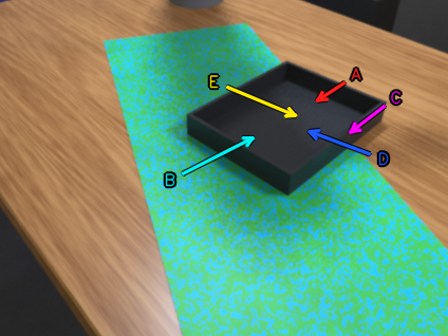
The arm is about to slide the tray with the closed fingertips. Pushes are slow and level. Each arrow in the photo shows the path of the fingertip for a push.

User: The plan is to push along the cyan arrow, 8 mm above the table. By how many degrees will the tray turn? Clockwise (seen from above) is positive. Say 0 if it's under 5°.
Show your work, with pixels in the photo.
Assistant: The push goes from [183, 173] to [252, 138].
In the photo, it goes mostly right.
The center of mass is at [286, 122].
The push's line passes through the center of mass.
Pushing right, through the center of mass, slides it with almost no turn.
Answer: 0
